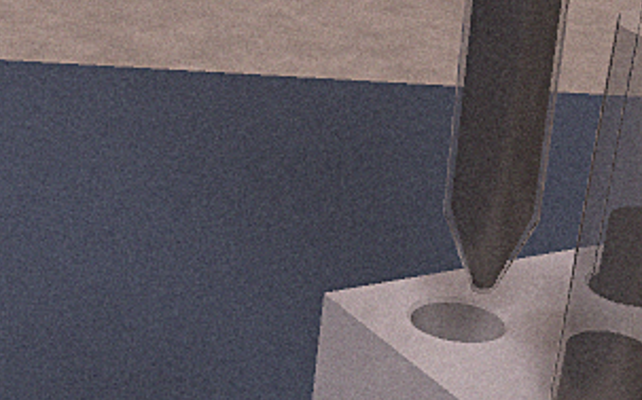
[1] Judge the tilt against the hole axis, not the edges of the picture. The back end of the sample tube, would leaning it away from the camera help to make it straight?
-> Yes
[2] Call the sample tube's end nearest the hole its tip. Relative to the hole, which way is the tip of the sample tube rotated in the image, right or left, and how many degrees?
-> Right, 2 degrees
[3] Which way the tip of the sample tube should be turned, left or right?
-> It should be turned to the left.
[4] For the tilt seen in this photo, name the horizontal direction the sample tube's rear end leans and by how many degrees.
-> Left, 2°
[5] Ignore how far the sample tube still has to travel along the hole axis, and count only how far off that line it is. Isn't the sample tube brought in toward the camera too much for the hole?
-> Yes
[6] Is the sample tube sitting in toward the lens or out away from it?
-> in
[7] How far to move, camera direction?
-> 3.5 mm away from the camera.
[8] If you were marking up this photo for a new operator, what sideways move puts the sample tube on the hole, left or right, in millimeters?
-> Left, 3.3 mm
